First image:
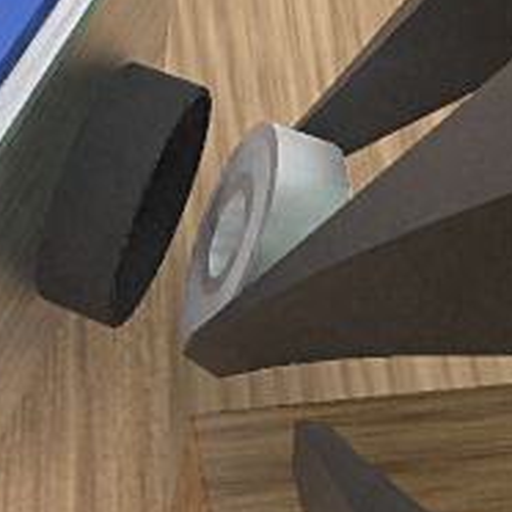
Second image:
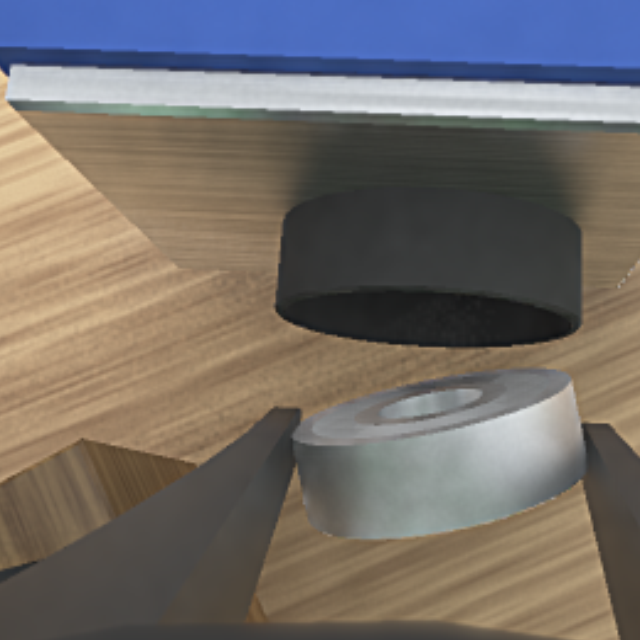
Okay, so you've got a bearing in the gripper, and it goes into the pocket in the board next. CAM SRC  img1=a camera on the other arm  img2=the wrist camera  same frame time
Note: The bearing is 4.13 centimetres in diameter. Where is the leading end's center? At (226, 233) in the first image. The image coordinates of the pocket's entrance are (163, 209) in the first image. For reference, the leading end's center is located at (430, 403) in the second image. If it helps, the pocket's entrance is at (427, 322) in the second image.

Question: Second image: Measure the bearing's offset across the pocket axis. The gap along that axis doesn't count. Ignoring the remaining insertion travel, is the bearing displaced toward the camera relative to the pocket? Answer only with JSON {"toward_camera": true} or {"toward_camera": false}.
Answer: {"toward_camera": false}

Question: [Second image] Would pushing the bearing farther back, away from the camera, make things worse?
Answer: Yes

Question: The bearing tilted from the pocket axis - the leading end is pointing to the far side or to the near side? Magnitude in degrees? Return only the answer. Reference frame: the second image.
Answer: near side, 16.9°

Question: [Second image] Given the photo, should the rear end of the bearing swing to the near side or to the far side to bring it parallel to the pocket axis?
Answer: near side

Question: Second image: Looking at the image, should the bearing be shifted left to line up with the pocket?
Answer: Yes

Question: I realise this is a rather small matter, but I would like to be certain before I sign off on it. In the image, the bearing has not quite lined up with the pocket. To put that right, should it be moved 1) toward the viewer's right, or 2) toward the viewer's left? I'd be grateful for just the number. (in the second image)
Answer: 2

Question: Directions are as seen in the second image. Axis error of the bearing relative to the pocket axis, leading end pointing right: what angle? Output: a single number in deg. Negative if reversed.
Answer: -14.2

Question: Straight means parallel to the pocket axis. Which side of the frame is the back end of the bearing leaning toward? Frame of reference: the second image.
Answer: Right
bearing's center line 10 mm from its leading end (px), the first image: (279, 251)
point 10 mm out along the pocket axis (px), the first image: (217, 230)
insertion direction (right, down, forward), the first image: [-0.90, -0.35, 0.26]
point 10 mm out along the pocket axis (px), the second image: (424, 390)
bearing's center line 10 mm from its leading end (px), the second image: (443, 470)
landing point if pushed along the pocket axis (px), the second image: (433, 324)
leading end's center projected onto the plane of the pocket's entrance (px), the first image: (164, 210)
